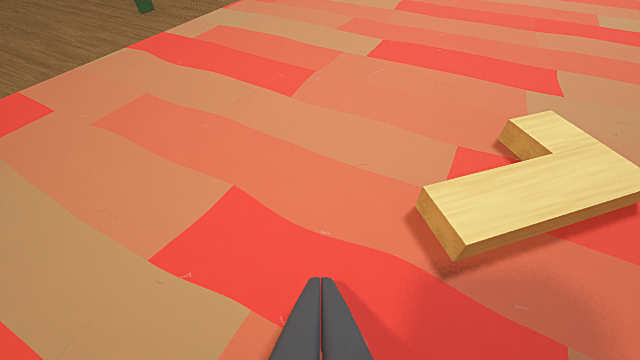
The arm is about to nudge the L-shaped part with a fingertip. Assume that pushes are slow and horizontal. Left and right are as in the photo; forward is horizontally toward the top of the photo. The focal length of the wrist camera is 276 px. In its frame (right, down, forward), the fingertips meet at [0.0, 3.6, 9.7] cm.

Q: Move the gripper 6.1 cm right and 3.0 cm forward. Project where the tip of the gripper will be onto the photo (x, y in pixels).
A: [463, 212]

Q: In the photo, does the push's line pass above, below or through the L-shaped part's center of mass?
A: Through it

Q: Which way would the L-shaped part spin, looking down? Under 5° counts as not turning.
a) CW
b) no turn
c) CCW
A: b

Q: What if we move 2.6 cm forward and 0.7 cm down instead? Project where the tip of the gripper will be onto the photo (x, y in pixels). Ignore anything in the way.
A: [320, 229]
